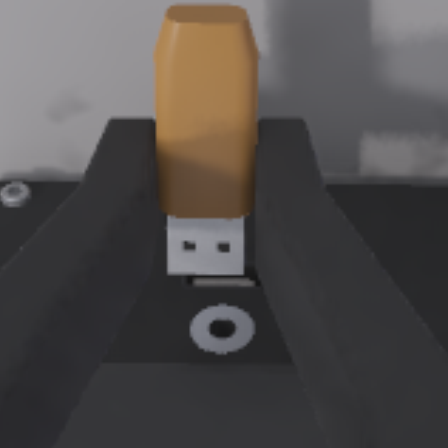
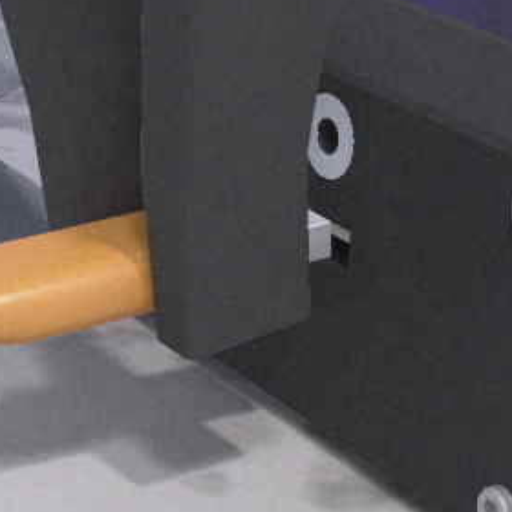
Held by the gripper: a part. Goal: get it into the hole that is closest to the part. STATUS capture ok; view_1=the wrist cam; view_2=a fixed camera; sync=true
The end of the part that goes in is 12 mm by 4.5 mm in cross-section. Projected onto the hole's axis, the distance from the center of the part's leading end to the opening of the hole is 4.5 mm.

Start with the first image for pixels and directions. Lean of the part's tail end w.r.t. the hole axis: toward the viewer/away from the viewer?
Away
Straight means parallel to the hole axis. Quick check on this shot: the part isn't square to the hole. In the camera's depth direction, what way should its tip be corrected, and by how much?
Away from the camera, 6°
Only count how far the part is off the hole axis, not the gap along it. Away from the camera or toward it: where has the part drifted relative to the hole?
Toward it
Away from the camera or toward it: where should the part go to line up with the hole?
Away from it
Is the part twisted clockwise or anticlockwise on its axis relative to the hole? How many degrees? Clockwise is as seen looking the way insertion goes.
0°
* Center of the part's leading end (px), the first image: [206, 266]
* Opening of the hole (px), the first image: [224, 275]
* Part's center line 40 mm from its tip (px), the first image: [206, 41]
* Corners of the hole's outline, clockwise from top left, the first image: [187, 264], [262, 265], [262, 286], [185, 285]
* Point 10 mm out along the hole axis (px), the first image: [223, 229]
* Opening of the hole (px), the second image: [319, 232]
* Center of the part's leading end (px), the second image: [302, 222]
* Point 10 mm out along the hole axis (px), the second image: [247, 242]
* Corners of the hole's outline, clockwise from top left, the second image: [291, 197], [351, 229], [348, 268], [288, 234]
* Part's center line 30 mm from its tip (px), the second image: [69, 279]
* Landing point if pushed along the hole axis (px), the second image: [334, 218]
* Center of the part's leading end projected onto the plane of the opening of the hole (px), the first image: [206, 286]
